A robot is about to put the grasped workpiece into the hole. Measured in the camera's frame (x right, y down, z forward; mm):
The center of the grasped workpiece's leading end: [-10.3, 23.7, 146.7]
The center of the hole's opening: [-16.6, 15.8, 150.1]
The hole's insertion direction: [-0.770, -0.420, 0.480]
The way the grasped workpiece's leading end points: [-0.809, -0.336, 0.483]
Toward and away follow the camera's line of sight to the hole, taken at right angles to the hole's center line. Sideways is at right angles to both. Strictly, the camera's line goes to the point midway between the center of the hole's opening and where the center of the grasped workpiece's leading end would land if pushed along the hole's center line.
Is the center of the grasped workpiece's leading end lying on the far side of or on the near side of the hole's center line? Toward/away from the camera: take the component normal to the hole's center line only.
far side
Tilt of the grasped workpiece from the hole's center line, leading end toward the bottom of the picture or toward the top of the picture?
down
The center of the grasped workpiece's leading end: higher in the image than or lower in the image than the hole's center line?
lower
